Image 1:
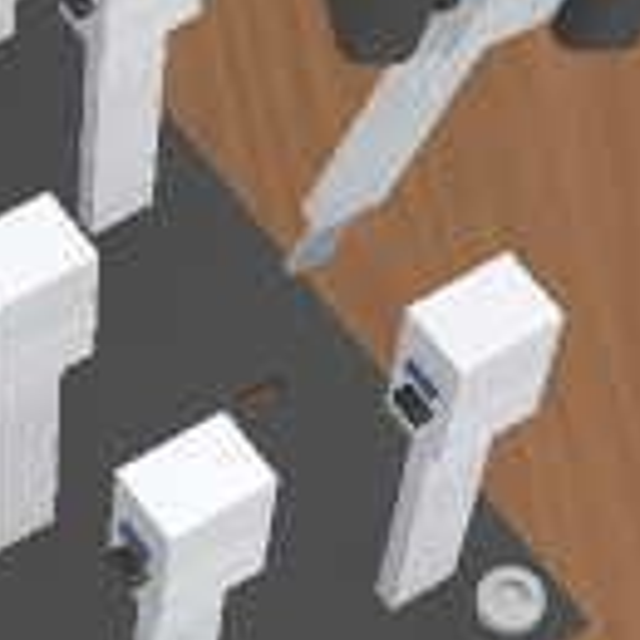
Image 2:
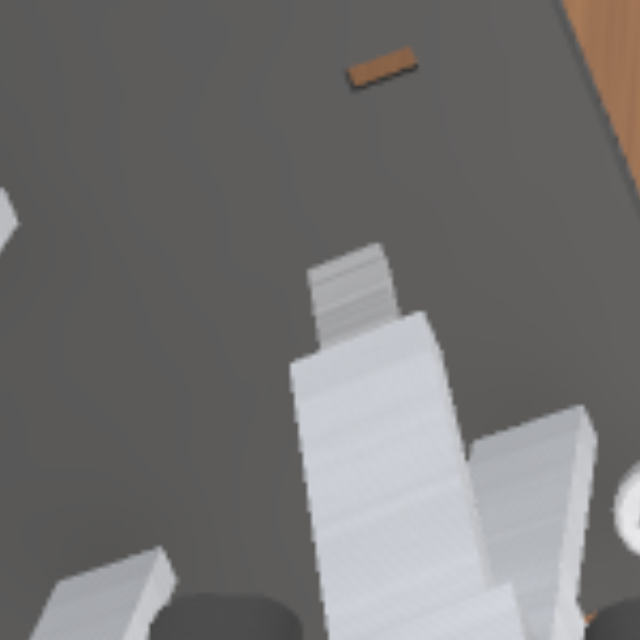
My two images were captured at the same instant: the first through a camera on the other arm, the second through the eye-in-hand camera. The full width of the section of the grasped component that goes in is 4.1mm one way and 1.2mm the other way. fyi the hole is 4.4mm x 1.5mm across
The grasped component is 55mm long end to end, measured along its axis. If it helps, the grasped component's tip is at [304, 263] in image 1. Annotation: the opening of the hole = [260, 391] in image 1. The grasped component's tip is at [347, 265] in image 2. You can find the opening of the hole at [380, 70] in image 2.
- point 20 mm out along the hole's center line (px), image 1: [278, 271]
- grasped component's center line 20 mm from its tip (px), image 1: [380, 144]
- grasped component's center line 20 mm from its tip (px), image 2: [382, 452]
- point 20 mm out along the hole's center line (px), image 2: [340, 171]
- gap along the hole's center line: 0.026 m
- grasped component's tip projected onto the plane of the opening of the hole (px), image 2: [398, 124]
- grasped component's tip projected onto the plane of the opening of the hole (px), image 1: [279, 418]
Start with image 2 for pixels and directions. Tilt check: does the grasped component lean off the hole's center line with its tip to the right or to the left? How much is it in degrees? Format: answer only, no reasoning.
13° left
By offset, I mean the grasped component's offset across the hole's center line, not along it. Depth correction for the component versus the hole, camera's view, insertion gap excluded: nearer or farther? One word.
nearer
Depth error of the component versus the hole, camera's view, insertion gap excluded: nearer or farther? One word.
farther
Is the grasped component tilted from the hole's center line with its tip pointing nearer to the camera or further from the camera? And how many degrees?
3° nearer
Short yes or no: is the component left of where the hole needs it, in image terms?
No
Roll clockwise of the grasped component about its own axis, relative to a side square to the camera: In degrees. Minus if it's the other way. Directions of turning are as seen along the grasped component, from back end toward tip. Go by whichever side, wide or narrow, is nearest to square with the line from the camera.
-12
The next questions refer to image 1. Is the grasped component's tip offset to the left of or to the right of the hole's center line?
right
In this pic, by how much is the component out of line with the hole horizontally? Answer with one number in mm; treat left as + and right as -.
-2 mm
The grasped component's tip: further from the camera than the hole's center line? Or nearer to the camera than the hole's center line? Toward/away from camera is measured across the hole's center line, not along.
nearer
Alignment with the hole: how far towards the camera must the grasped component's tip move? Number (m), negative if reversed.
-0.003
